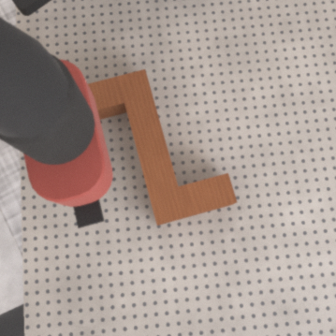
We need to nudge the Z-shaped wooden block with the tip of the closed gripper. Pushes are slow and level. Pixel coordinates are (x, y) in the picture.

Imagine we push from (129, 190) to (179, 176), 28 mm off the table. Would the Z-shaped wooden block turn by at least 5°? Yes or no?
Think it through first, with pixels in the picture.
In the picture, it goes mostly right.
The center of mass is at (151, 147).
The push's line passes below the center of mass.
Pushing right, below the center of mass, turns it counterclockwise.
Answer: Yes
